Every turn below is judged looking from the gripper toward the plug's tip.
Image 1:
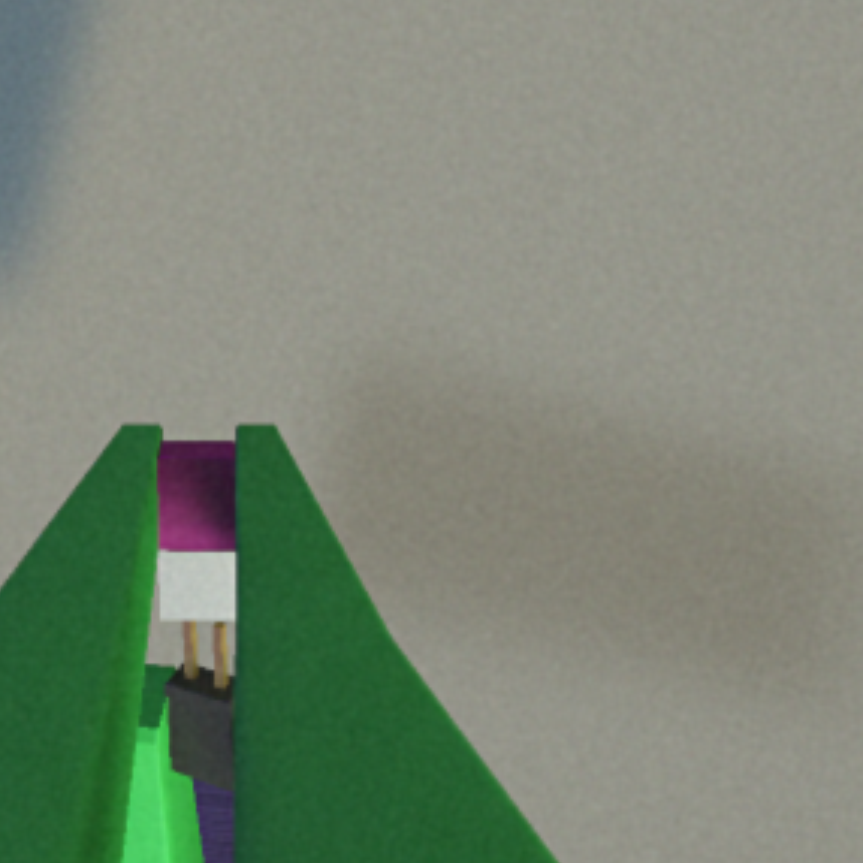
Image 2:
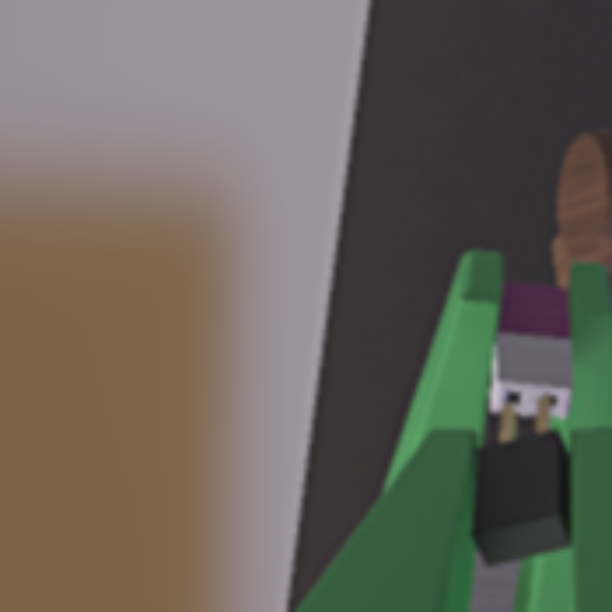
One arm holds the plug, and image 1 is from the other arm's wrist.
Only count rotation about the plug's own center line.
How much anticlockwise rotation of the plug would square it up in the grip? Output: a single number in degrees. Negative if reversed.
-17
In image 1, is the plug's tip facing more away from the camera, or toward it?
Toward
